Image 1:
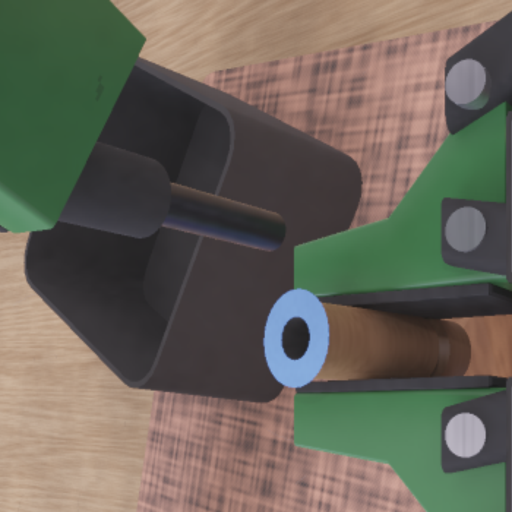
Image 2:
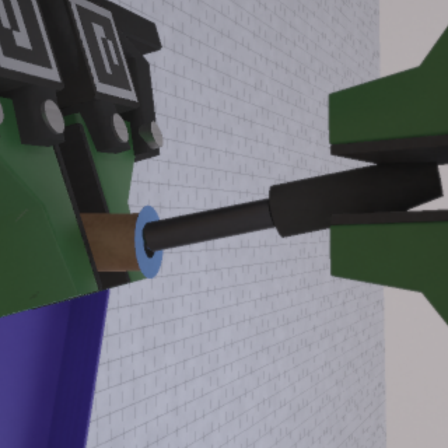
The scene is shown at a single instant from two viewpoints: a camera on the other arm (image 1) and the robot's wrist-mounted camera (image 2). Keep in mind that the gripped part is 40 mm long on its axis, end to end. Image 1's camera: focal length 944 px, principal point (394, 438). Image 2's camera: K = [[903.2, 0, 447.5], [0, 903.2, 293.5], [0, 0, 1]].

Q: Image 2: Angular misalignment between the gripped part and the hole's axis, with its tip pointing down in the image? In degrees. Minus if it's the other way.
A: 10
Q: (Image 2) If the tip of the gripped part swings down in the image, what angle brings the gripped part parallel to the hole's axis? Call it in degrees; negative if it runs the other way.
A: -10
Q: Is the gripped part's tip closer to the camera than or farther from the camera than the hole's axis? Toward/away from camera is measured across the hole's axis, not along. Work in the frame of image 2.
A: Closer
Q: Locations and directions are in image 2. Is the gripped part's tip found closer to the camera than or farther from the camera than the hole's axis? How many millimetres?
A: Closer, 10.7 mm
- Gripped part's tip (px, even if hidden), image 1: (274, 232)
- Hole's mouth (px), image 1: (295, 338)
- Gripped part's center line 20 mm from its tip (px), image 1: (125, 193)
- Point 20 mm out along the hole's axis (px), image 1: (131, 321)
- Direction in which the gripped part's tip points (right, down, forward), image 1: [0.54, -0.01, 0.84]
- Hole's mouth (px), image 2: (149, 242)
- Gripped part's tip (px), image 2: (146, 237)
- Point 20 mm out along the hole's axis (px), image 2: (285, 240)
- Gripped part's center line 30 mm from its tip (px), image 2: (366, 193)
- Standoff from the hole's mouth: 3.8 mm
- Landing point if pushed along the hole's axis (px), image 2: (118, 238)
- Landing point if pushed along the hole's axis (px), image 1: (302, 238)
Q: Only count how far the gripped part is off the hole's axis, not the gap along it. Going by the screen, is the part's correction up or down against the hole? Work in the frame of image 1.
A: The correction is down on the screen.
